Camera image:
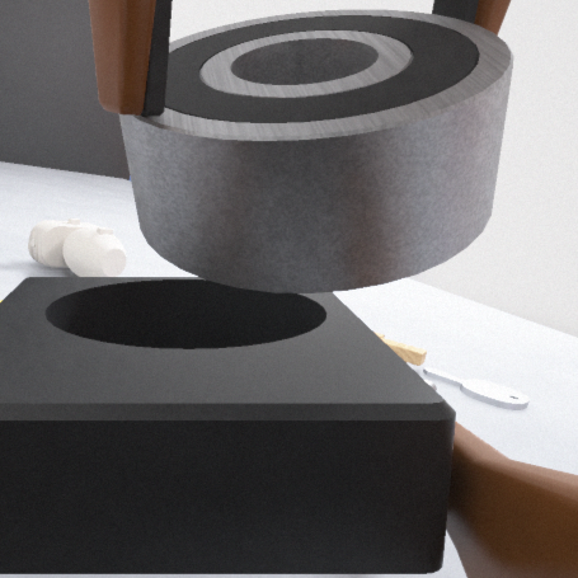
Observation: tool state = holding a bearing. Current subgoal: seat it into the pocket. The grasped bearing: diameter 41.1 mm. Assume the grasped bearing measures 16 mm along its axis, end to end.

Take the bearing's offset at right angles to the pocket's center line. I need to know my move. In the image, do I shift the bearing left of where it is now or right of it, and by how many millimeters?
Left of it, 15.9 mm
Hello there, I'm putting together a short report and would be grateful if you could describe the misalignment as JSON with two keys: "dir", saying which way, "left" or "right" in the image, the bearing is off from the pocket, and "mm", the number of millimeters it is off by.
{"dir": "right", "mm": 15.9}
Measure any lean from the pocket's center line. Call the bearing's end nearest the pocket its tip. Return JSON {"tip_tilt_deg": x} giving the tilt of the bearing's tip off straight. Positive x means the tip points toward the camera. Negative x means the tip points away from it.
{"tip_tilt_deg": -23}
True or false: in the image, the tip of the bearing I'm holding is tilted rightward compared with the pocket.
True
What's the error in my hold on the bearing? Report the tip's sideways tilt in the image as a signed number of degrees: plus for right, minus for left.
5°
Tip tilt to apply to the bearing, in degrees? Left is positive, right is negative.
+5°
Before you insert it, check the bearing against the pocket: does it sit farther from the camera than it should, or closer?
Closer
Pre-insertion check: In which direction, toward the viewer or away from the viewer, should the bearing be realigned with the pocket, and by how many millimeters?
Away from the viewer, 16.6 mm
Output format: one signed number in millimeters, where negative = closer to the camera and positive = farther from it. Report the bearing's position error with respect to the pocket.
-16.6
